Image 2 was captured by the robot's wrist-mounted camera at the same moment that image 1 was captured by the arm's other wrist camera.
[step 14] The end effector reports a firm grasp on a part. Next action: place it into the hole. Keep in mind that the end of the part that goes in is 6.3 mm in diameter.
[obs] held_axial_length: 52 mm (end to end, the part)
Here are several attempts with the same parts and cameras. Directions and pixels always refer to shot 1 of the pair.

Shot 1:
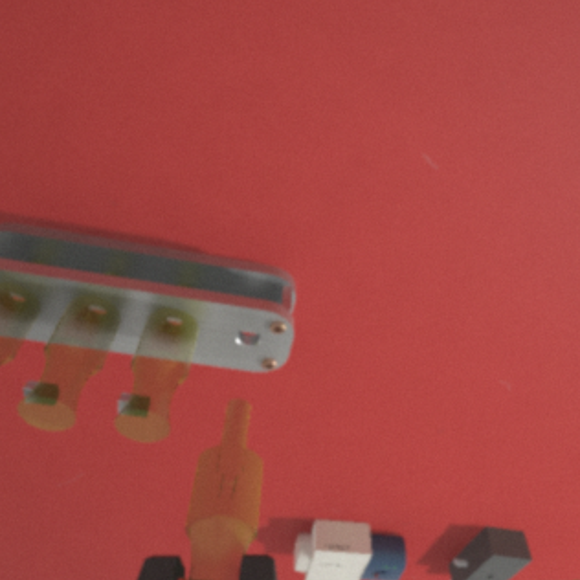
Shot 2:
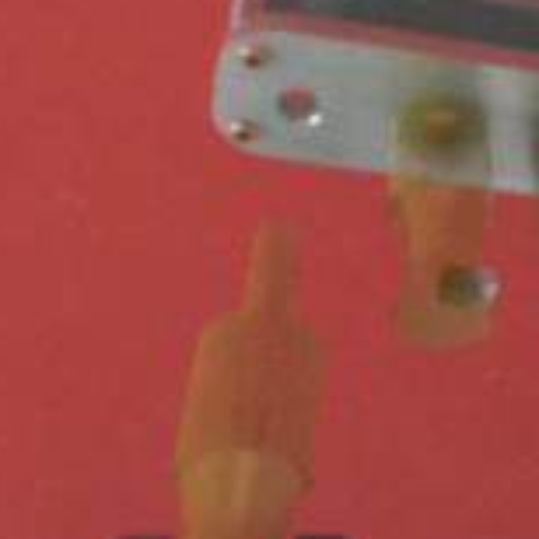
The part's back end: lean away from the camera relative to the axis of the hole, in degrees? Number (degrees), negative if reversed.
0
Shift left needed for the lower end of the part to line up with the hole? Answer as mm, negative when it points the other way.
0.0
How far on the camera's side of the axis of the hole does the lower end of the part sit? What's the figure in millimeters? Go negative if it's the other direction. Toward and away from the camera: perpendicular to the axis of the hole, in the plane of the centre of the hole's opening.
0.0

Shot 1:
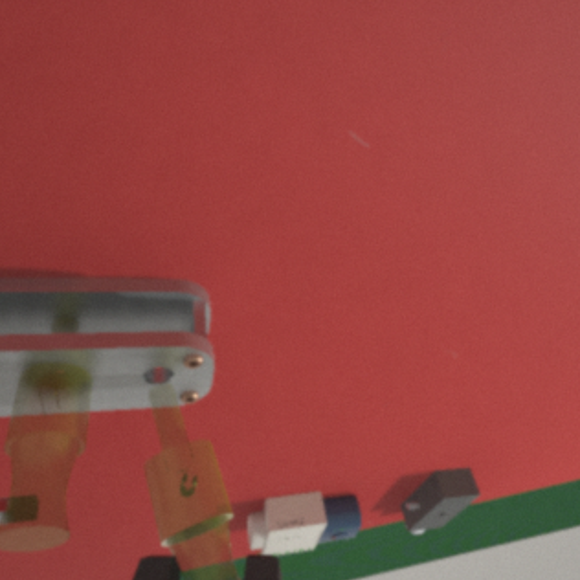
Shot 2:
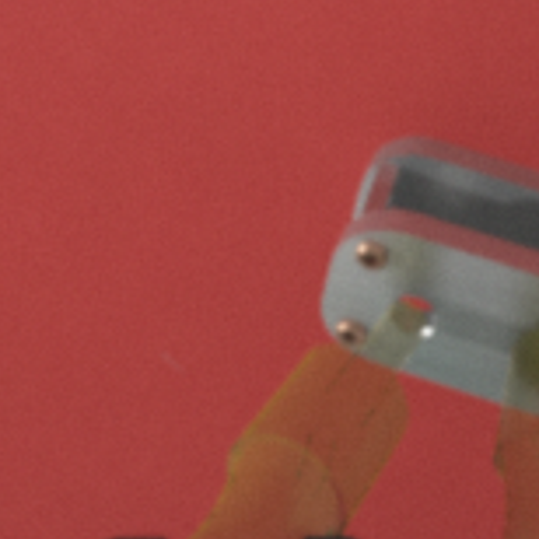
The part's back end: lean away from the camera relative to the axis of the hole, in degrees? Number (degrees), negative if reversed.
+7
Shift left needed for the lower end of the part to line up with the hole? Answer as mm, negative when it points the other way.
+0.5
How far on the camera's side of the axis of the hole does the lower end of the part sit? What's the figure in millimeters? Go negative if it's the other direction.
-2.1

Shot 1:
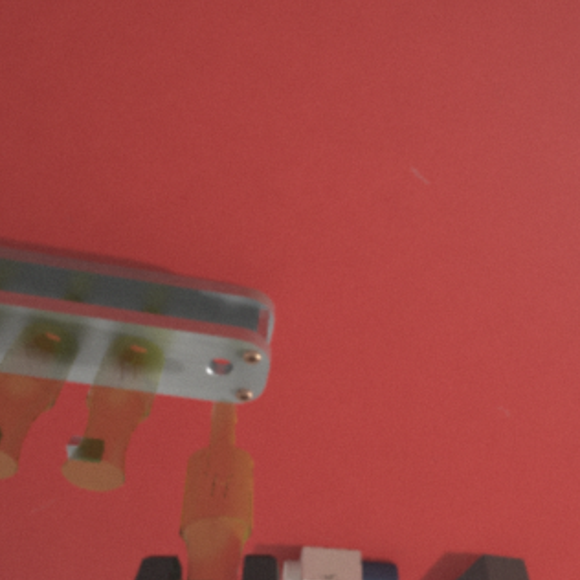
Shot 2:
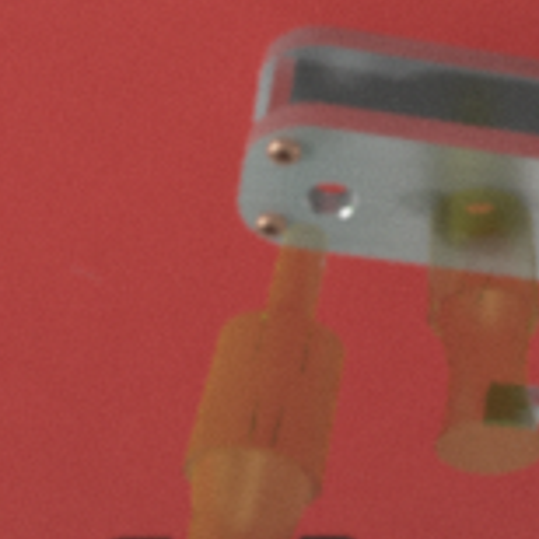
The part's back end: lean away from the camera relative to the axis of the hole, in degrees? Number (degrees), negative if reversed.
-1
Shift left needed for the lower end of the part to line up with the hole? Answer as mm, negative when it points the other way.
+3.0
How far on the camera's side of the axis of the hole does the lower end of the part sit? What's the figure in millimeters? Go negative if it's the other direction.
-3.7

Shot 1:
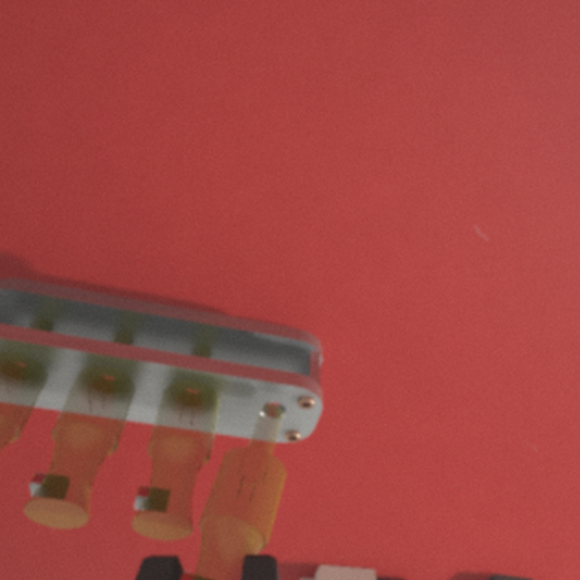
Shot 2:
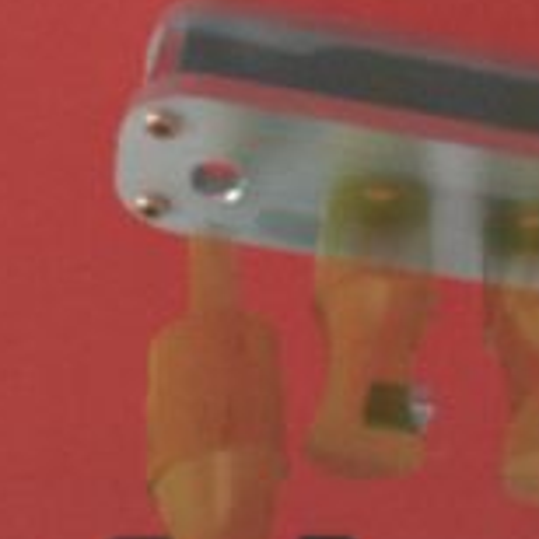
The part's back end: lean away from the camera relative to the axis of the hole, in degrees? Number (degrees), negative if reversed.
-1
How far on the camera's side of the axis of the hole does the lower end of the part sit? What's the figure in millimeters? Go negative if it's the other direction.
+6.4

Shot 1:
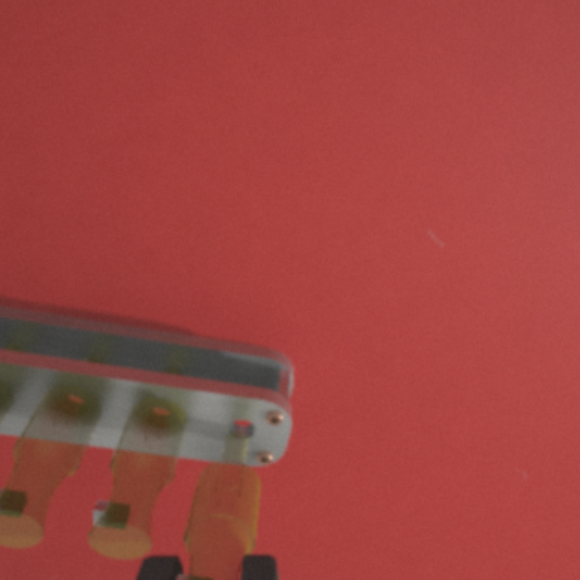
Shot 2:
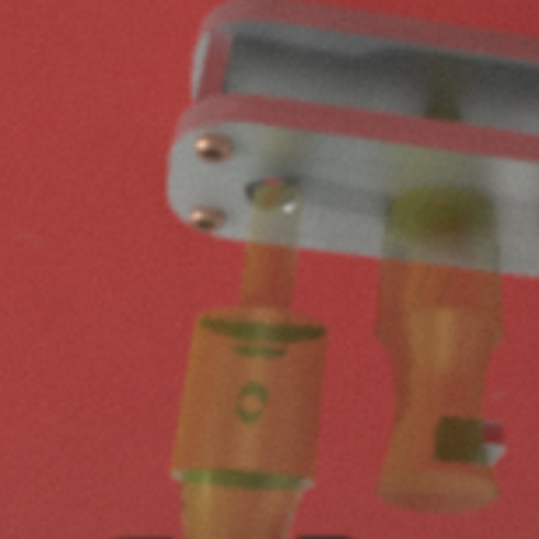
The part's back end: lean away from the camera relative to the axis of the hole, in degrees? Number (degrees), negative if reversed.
-11
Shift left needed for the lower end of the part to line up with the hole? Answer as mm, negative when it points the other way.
-1.1
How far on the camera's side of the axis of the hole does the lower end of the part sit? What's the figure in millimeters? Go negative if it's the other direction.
-3.0

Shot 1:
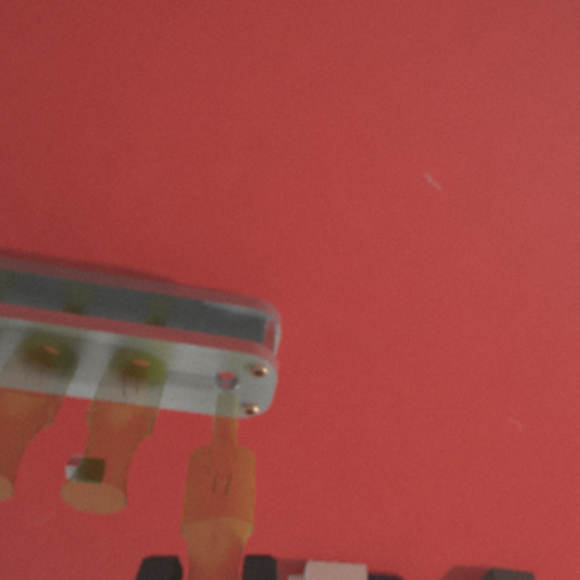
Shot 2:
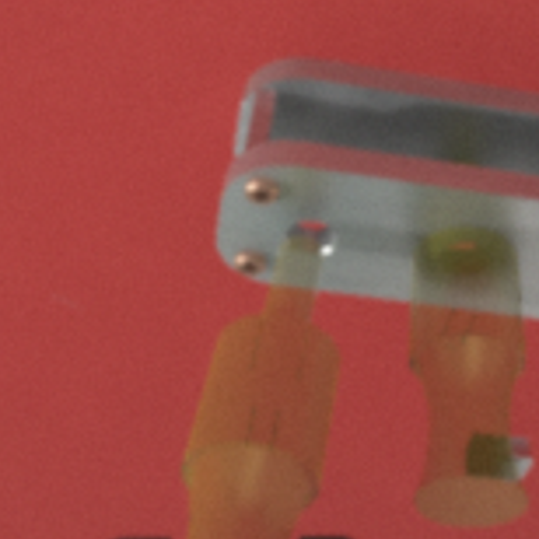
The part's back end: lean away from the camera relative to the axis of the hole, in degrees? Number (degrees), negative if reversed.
+4
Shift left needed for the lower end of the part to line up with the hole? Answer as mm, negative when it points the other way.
+1.2
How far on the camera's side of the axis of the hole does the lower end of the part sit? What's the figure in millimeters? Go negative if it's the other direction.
-2.2
